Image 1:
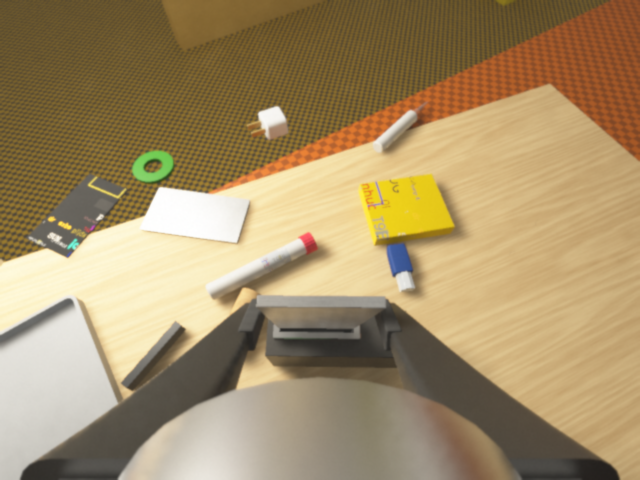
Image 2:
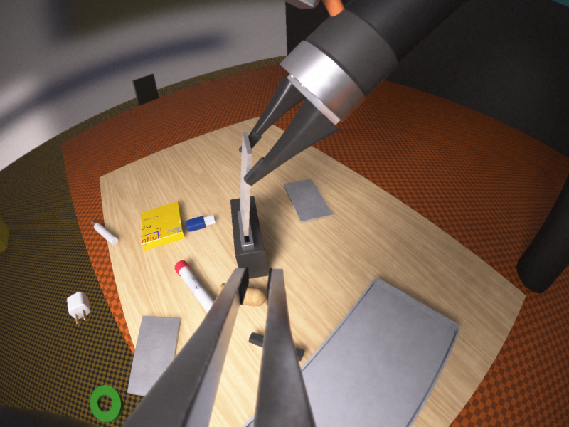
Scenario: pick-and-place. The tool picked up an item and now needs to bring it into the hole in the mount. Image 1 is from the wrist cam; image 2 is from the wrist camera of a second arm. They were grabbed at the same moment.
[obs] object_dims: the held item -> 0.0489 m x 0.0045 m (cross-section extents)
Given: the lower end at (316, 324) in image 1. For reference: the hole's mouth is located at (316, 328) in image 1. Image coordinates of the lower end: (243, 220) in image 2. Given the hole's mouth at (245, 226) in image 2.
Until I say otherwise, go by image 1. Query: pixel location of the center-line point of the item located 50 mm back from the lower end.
(318, 315)
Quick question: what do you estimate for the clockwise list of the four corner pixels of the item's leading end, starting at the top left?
(278, 320), (354, 321), (354, 328), (278, 328)
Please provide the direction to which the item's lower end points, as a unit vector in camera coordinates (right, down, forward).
[-0.03, 0.33, 0.94]
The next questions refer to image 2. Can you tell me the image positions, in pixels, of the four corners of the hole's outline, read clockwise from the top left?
(241, 212), (245, 211), (249, 241), (244, 242)
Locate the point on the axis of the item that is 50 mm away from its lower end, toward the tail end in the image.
(245, 182)
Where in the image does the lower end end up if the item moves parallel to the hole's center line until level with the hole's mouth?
(244, 226)
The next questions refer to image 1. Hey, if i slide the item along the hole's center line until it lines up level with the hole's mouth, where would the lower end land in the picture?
(316, 327)
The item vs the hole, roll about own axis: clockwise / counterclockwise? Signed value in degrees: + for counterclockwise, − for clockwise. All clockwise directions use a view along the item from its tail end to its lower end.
1
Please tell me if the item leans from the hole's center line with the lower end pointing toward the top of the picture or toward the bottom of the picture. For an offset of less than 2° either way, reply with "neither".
Up
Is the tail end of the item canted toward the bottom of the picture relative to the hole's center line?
Yes
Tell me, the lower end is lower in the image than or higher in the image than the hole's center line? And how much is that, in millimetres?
Higher, 0.2 mm
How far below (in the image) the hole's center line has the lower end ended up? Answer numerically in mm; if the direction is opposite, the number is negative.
-0.2
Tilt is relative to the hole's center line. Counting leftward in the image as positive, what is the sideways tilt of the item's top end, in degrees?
-2°
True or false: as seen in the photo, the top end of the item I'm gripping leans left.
False
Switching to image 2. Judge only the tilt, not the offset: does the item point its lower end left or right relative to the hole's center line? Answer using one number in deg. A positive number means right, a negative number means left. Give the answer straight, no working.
-9
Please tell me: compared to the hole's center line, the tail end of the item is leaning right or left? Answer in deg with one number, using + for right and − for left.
9
